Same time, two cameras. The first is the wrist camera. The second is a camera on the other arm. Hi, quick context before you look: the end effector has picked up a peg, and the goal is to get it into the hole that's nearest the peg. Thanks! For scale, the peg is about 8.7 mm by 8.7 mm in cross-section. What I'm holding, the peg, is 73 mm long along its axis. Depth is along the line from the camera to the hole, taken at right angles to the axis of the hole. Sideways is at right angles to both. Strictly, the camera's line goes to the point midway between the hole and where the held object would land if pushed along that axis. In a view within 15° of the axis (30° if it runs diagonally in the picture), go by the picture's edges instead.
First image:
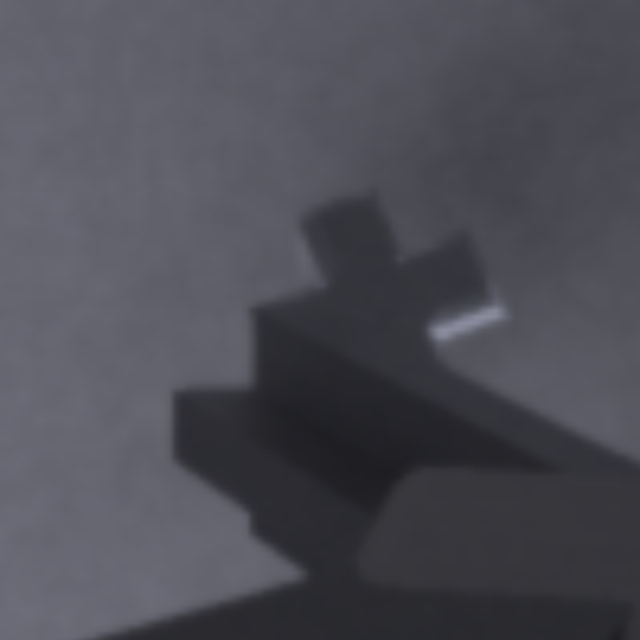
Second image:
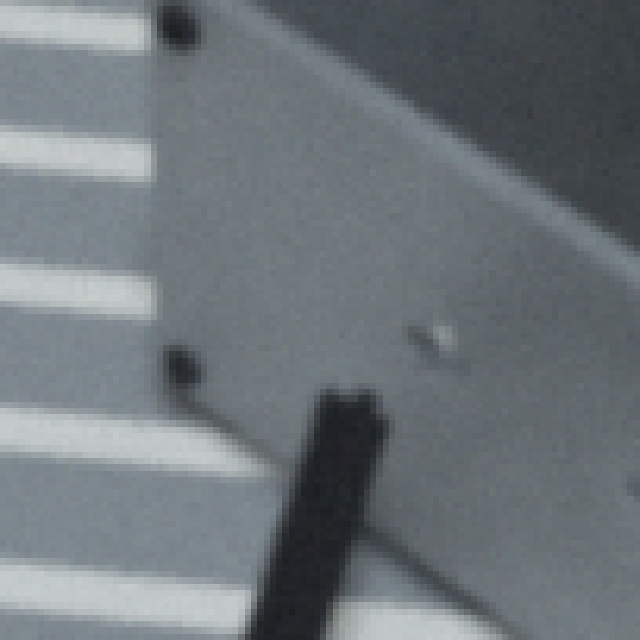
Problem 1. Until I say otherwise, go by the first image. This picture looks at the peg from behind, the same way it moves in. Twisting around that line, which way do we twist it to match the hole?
Counterclockwise.

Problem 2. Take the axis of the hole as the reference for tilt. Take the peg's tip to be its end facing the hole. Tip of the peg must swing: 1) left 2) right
2

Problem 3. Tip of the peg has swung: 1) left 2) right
1

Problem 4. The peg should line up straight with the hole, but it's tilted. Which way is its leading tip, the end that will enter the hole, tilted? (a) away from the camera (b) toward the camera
a

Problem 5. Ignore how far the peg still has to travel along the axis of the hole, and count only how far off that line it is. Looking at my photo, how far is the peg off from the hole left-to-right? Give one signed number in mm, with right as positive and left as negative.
-1 mm

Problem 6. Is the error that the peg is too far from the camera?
Yes
